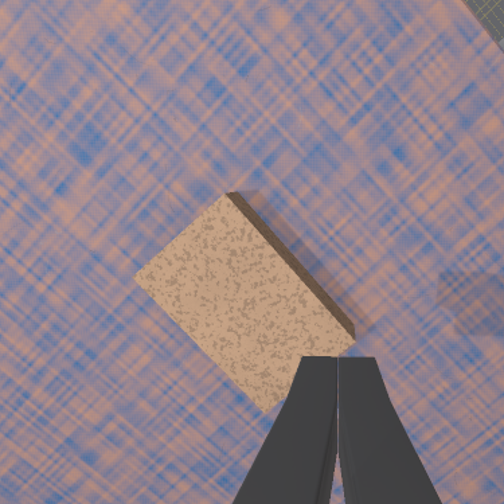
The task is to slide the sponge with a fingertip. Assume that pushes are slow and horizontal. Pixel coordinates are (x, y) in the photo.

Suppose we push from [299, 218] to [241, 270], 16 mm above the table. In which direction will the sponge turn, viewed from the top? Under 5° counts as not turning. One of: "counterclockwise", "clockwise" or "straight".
counterclockwise
